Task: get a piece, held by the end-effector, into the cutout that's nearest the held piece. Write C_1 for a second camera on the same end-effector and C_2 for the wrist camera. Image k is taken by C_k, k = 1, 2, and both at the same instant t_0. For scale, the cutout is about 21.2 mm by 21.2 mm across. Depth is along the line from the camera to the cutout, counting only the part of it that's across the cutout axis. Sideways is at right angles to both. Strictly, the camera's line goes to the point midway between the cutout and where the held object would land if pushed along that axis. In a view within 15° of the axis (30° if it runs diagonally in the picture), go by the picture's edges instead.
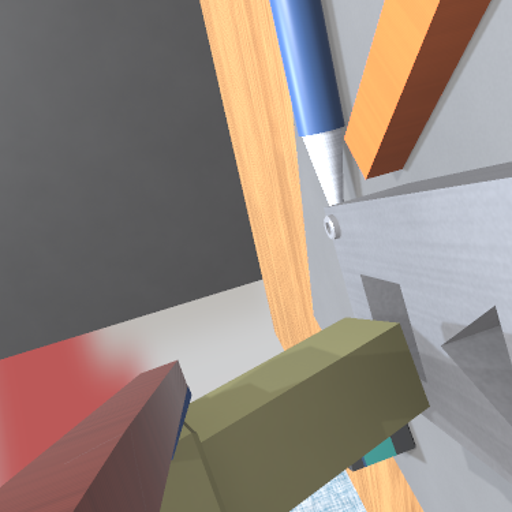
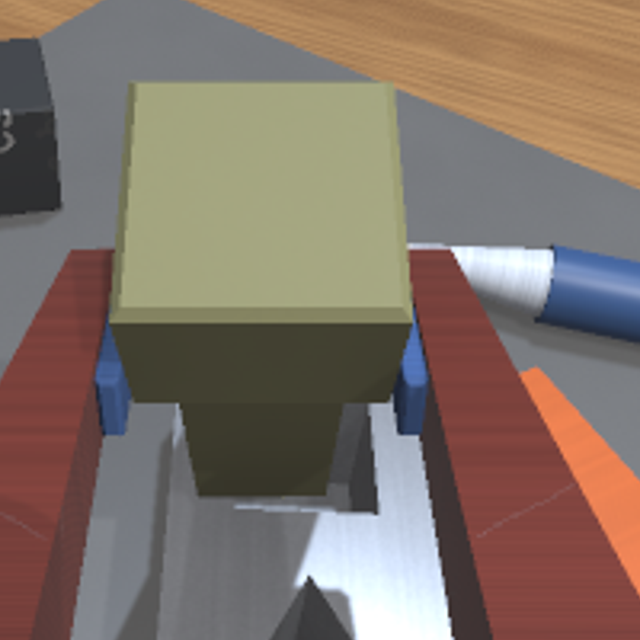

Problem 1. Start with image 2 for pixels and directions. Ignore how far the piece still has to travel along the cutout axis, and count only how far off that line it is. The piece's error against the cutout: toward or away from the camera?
Toward

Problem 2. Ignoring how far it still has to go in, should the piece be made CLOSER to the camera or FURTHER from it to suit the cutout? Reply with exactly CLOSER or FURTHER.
FURTHER

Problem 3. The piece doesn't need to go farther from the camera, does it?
Yes, it does.

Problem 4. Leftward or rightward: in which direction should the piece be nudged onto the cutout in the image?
Rightward

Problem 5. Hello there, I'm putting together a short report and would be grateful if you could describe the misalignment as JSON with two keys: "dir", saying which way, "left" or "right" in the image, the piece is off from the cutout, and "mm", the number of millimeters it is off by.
{"dir": "left", "mm": 7}

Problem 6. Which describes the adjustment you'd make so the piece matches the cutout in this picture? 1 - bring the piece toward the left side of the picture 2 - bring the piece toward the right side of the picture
2

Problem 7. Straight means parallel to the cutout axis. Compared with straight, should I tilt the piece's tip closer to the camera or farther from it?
Closer to the camera.

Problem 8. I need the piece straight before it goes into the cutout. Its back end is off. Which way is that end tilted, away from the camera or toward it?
Toward the camera.

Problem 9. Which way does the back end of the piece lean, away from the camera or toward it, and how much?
Toward the camera, 18.1 degrees.

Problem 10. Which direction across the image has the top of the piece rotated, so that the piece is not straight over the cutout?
Left
